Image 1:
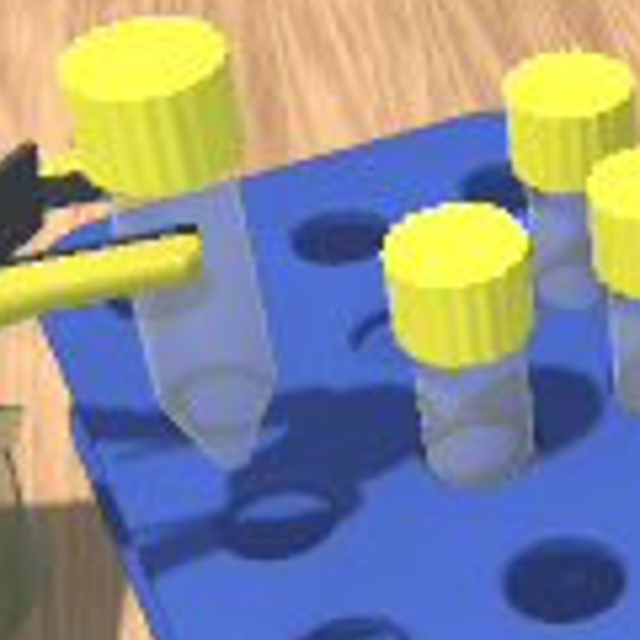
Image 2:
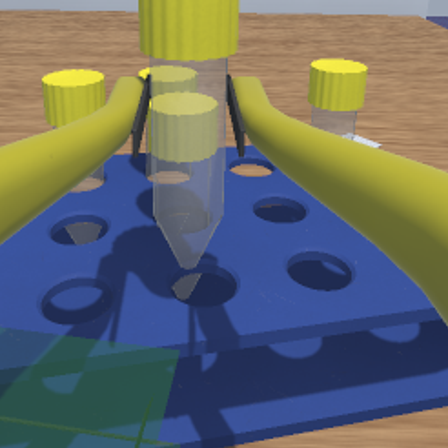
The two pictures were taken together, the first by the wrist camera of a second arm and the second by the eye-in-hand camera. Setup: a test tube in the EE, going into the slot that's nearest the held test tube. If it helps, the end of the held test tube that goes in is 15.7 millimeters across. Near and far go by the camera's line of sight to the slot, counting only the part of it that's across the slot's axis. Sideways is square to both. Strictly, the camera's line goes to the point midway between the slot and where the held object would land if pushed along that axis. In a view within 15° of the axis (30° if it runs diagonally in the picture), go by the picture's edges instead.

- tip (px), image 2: (188,264)
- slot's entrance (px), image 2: (203,281)
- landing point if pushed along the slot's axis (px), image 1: (243,504)
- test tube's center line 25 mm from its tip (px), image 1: (201,319)
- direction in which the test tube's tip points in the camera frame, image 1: [0.00, 0.80, 0.60]
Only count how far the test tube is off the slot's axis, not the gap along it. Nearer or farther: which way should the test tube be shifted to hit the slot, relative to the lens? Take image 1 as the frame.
Nearer
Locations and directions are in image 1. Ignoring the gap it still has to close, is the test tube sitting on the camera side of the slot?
No
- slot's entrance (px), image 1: (278,514)
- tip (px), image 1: (233,461)
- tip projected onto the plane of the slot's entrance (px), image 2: (188,293)
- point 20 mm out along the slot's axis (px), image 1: (254,406)
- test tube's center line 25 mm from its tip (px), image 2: (188,166)
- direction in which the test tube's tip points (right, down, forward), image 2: [-0.01, 0.94, 0.33]
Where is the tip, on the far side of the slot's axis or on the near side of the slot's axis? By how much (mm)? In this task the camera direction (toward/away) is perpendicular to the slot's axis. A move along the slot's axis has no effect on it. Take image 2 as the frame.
4.4 mm to the near side
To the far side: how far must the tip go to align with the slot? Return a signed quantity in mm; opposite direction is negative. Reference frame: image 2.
+4.4
